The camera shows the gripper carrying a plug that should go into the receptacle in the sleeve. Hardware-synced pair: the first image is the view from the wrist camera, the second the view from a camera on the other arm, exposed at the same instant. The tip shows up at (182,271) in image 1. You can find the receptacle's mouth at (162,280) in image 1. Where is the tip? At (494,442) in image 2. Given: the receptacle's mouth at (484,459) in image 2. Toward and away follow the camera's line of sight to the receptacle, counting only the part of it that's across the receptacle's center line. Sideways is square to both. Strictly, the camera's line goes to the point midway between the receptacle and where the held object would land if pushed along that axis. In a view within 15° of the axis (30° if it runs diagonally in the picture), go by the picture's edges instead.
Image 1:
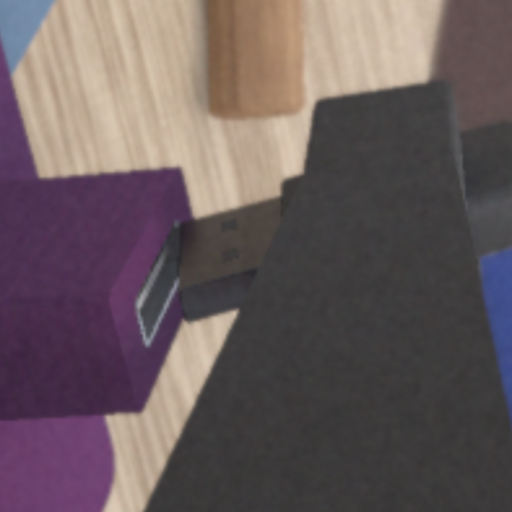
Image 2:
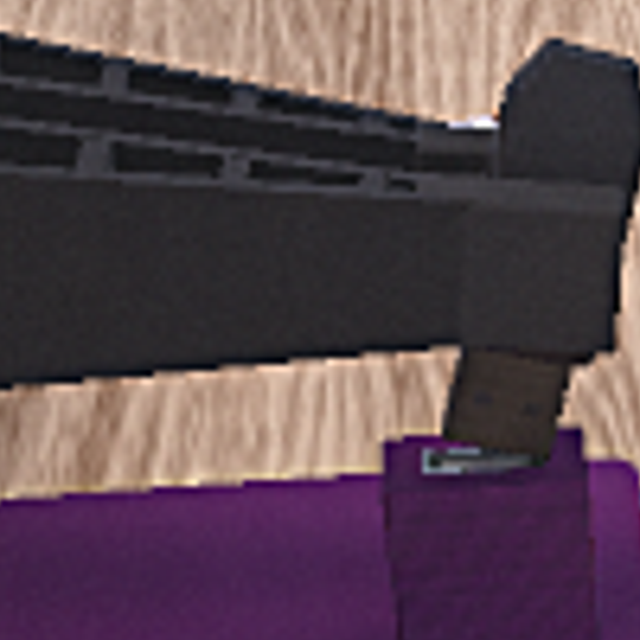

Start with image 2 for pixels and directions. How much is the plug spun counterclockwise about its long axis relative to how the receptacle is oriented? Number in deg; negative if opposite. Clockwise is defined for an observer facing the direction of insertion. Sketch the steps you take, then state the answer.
Across its tip, its midline runs from (439,431) to (548,453)
Matched to the receptacle, that would run from (439,431) to (548,453)
So it's rolled about 0°
=> 0
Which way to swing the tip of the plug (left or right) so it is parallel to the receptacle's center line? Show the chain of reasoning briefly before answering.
Tip at (494,442)
30 mm back along its center line: (558,192)
If it were straight, that would be at (470,184)
The difference has a component of 87.8 px right
At about 9.67 px/mm, that's 87.8 / 9.67 = 9.1 mm
Its tail end leans asin(9.1 / 30) = 18° that way, so its tip points left
=> Right
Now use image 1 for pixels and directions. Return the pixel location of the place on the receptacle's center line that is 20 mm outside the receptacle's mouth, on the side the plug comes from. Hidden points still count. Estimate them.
(339,268)
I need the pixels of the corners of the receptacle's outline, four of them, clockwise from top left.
(176,224), (185,261), (147,342), (136,302)
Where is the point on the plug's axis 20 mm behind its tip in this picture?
(359,222)
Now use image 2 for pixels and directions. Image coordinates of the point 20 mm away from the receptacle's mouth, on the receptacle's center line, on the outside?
(468,290)
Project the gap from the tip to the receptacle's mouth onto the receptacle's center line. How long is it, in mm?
1.9 mm
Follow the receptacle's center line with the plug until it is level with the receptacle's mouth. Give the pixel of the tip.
(496,458)
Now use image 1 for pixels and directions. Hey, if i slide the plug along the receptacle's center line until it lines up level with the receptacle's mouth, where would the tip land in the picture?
(166,272)
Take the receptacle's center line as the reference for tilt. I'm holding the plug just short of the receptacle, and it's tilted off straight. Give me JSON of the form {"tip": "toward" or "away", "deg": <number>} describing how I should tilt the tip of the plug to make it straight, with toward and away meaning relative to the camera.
{"tip": "away", "deg": 14}
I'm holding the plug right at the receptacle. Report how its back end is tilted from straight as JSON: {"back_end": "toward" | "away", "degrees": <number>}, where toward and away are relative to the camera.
{"back_end": "away", "degrees": 14}
